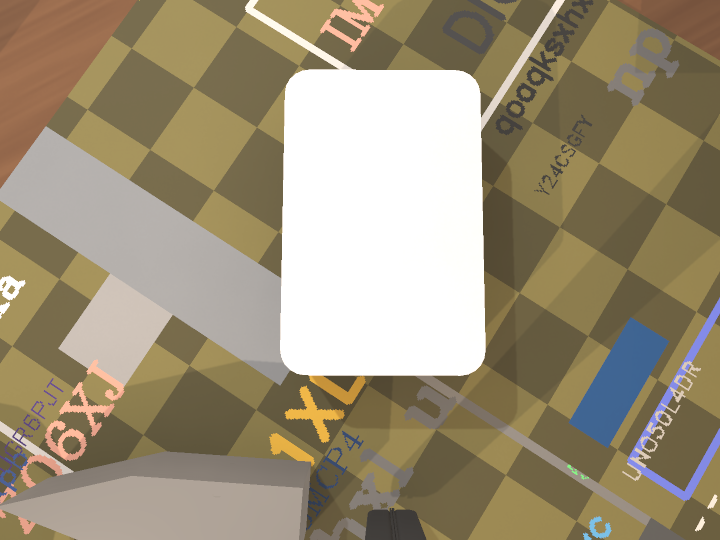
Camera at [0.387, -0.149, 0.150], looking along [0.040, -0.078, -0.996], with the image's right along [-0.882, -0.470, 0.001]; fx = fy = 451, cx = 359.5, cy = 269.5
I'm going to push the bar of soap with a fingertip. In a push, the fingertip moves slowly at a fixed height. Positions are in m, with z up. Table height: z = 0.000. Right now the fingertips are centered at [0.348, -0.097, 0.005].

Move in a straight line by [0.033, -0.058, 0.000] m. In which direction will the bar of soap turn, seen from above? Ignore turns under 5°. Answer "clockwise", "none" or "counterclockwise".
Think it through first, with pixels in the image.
The push goes from [391, 516] to [383, 299].
In the image, it goes mostly up.
The center of mass is at [380, 226]. Projected to the push's height, it's at [379, 230].
The push's line passes through the center of mass.
Pushing up, through the center of mass, slides it with almost no turn.
Answer: none

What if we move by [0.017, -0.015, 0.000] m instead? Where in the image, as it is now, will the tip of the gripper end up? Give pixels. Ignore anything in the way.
[365, 445]
